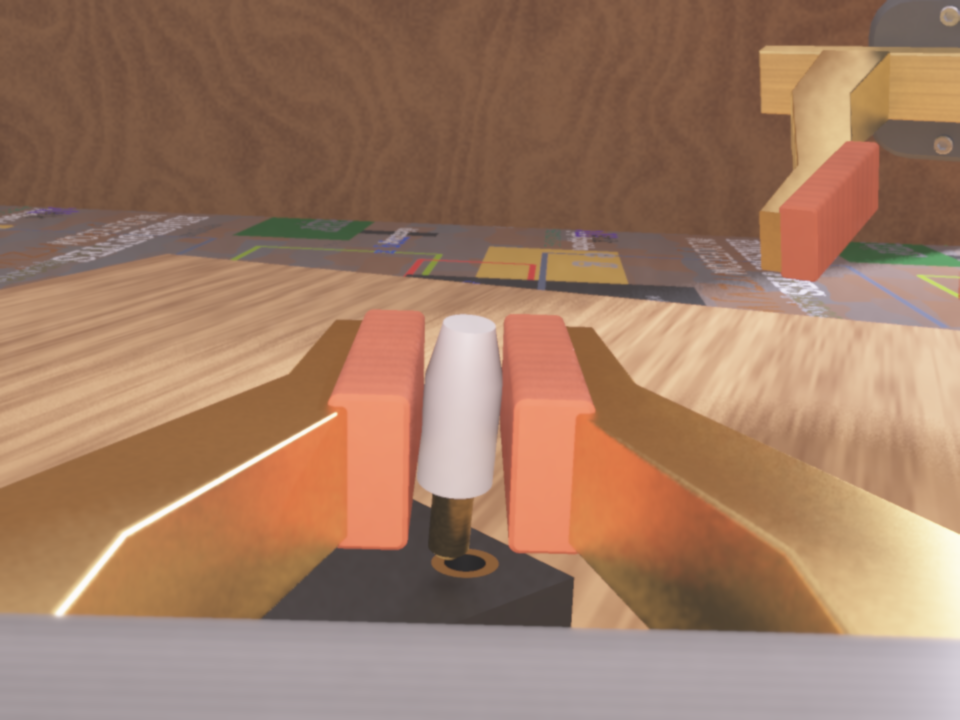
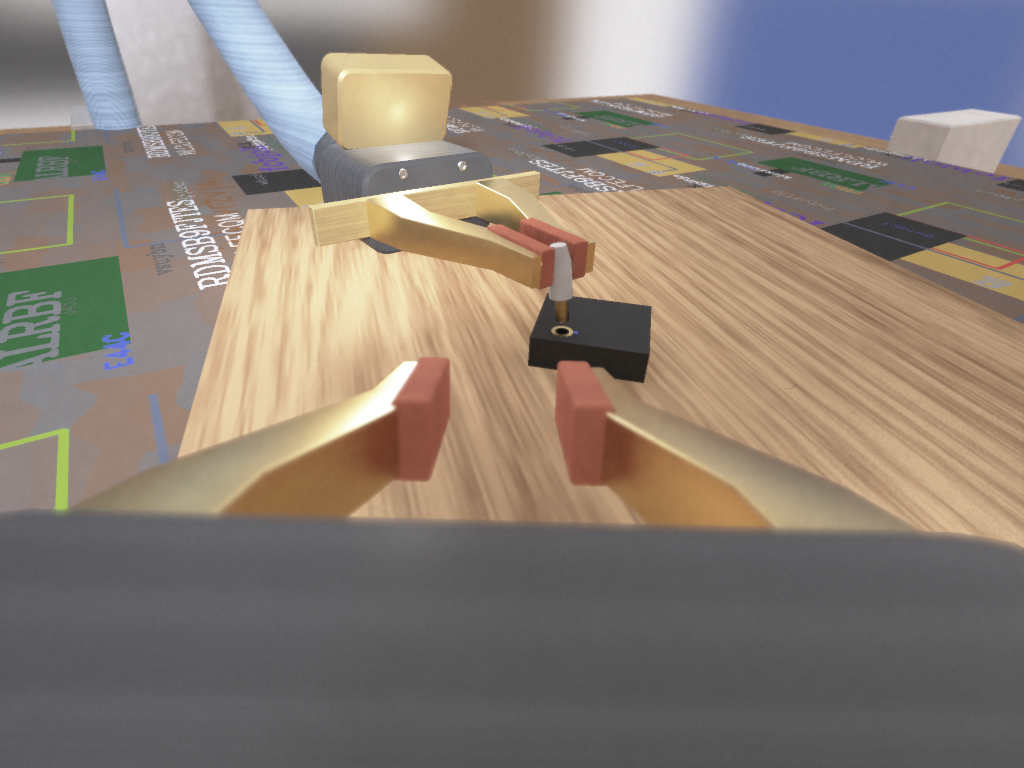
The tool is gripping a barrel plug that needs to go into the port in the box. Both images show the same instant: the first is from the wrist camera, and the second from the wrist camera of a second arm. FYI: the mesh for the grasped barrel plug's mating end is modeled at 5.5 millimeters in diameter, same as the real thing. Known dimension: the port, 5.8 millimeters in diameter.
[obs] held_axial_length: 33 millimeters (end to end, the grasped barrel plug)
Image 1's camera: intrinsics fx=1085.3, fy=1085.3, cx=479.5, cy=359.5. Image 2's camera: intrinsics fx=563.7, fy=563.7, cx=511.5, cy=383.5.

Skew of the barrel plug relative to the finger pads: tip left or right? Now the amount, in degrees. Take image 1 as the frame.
left, 3°
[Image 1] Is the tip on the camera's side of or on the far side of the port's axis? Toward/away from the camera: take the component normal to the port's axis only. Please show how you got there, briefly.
Image 1: tip at (447, 551), port at (464, 562)
Image 2: tip at (562, 321), port at (562, 331)
Let g be the gap along the axis, d the offset away from image 1's camera, and s the offset to the right in image 1
s ≈ -2.3 mm
In image 1 it looks 1.4 mm out along the axis: 0.91 g + 0.42 d = 1.4
In image 2 it looks 4.3 mm out along the axis: 0.88 g - 0.35 d - 0.33 s = 4.3
Solving: g = 2.9 mm, d = -2.9 mm
Answer: camera's side
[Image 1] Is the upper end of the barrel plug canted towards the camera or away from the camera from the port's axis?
towards
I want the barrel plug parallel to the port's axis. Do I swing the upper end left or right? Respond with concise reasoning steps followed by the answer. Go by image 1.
Tip at (447, 551)
30 mm back along its center line: (467, 343)
If it were straight, that would be at (454, 332)
The difference has a component of 13.9 px right
At about 8.02 px/mm, that's 13.9 / 8.02 = 1.7 mm
Its upper end leans asin(1.7 / 30) = 3° that way, so its tip points left
Answer: left
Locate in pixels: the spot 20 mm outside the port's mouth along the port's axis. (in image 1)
(469, 423)
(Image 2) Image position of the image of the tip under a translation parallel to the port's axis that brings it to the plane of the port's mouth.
(562, 327)
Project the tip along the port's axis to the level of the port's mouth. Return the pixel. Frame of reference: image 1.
(447, 571)
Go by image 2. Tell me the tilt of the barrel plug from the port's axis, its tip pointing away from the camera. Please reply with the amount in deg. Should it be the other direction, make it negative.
-4
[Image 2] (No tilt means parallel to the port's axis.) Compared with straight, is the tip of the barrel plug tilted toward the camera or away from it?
The tip is tilted 4° toward the camera.
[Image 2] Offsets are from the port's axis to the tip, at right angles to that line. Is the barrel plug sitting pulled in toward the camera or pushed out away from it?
Pushed out away from the camera, 3.7 mm.
